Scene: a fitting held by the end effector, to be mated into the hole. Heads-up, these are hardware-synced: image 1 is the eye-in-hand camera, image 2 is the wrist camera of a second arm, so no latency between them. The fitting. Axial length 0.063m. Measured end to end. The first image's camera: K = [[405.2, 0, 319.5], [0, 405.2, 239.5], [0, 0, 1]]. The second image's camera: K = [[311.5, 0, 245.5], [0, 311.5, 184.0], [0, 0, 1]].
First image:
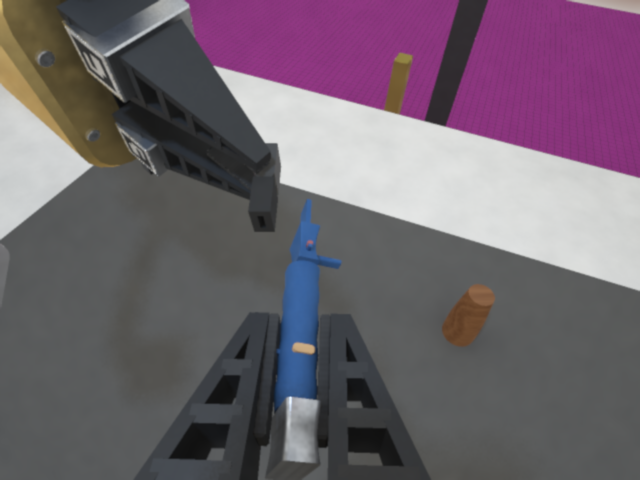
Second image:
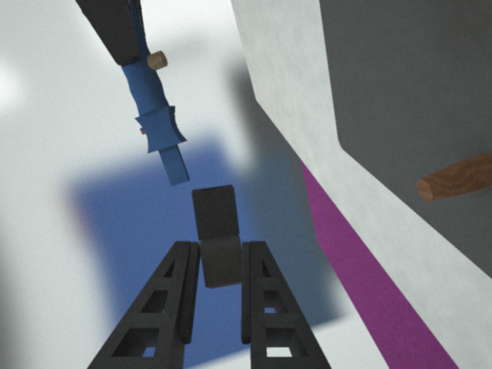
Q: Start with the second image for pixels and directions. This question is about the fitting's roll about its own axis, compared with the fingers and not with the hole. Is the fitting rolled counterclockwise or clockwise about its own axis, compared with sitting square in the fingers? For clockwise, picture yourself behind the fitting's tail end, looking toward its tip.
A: Clockwise
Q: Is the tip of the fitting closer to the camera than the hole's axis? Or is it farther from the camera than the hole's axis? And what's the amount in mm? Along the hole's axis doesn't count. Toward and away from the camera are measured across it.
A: Farther, 14 mm
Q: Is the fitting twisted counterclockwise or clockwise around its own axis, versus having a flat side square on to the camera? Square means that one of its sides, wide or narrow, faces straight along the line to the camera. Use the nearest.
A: Clockwise
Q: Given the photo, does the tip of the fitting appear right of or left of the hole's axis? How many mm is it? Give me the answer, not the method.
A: Left, 9 mm
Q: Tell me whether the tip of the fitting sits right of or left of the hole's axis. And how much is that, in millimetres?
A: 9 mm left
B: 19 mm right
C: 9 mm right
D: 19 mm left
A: A
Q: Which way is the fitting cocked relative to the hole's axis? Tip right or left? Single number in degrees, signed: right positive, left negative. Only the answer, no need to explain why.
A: 11
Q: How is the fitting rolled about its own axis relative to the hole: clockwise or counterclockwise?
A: Clockwise
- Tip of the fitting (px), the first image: (306, 206)
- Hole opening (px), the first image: (261, 222)
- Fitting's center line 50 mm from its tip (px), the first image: (295, 391)
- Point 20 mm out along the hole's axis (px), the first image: (254, 285)
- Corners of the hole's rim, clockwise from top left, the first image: (257, 216), (263, 216), (266, 228), (260, 228)
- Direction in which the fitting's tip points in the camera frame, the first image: [0.02, -0.75, 0.66]
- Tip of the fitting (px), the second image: (180, 183)
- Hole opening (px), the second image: (212, 189)
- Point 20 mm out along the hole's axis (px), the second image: (202, 112)
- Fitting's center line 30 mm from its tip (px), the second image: (145, 85)
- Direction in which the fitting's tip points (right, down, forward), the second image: [0.30, 0.94, 0.18]
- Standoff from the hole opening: 1 mm
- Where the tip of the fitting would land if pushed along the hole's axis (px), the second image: (181, 185)
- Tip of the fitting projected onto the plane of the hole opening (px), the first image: (306, 204)
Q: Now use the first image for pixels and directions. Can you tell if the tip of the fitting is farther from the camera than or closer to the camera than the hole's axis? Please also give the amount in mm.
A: Closer, 11 mm
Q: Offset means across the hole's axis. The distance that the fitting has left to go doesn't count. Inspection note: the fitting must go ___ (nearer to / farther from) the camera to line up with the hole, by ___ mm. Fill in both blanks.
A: Farther from, 11 mm
